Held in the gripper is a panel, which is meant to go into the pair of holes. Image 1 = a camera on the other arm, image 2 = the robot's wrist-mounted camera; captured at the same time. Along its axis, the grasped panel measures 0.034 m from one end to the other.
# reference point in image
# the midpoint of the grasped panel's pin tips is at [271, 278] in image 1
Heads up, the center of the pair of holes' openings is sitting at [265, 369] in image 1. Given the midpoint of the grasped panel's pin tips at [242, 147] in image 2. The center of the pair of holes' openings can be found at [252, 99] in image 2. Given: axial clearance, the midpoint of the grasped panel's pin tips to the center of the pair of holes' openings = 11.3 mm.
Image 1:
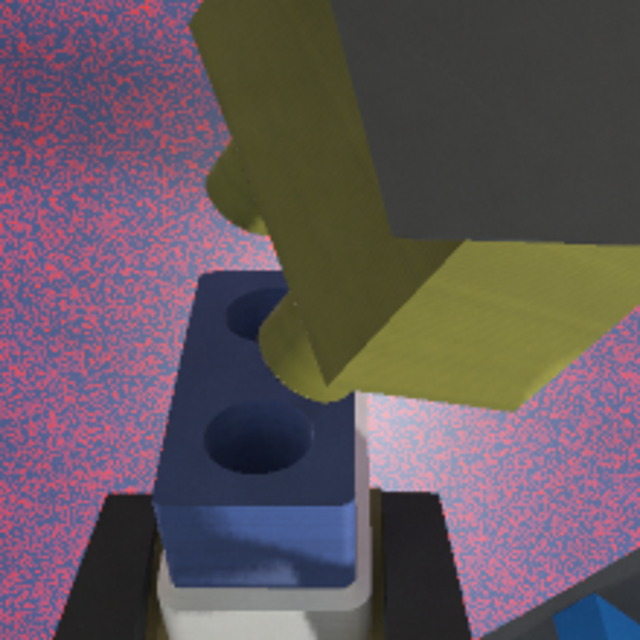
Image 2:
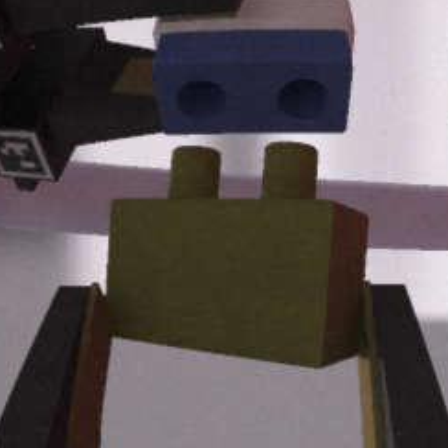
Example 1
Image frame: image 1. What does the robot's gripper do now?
Tilt the panel's rear end 33.2° left and 9.3° to the far side, pivoting on its leading end. Roll it 23.8° clockwise, as seen from its rear end. Shift the panel 1 mm left and 2 mm to the far side. Then push it straight in.
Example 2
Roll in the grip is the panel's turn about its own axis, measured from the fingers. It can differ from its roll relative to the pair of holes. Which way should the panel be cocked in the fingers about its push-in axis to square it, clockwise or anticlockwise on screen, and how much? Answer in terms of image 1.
clockwise, 25.2°
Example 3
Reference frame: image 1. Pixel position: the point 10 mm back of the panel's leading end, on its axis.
[336, 196]
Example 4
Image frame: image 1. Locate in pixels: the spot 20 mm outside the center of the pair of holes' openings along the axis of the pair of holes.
[252, 180]
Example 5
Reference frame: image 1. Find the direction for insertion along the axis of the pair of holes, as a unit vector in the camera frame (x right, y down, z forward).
[0.00, 0.67, 0.74]
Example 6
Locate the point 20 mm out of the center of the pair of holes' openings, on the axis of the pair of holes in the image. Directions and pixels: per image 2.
[249, 180]
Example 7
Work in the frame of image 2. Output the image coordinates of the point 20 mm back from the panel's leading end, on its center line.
[233, 265]
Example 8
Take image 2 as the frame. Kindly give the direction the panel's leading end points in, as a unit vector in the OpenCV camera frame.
[0.07, -1.00, -0.07]
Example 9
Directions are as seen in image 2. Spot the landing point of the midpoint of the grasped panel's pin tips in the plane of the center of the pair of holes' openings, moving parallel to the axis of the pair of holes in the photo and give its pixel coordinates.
[244, 105]
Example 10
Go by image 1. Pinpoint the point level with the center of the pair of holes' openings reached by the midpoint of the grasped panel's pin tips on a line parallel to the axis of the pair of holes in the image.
[277, 380]
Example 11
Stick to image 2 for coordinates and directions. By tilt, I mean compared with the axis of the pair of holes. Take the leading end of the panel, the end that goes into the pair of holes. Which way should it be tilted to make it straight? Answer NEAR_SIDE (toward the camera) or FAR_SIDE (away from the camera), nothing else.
FAR_SIDE
